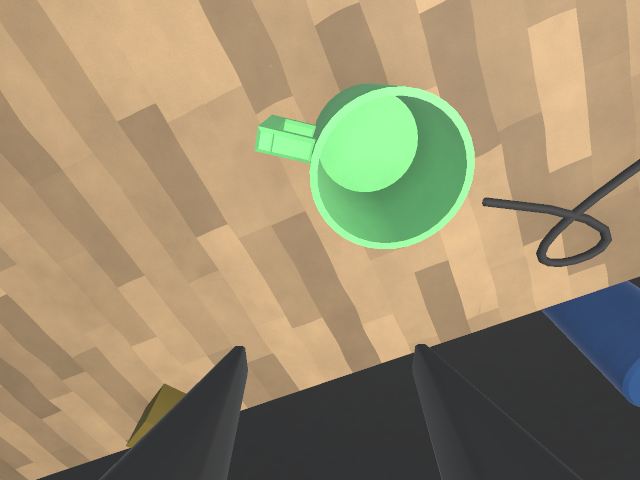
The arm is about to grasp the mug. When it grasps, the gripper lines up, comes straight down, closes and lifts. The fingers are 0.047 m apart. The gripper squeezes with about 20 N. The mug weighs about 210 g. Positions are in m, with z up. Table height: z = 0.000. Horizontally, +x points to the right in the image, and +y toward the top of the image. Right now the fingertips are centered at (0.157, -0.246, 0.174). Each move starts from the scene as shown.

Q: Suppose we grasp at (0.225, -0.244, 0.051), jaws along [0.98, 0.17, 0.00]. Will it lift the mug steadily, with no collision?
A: No.

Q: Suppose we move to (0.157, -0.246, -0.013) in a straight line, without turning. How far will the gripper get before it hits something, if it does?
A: About 0.085 m

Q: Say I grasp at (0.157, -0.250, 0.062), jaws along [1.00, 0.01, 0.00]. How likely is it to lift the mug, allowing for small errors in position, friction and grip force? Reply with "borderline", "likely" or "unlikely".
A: unlikely
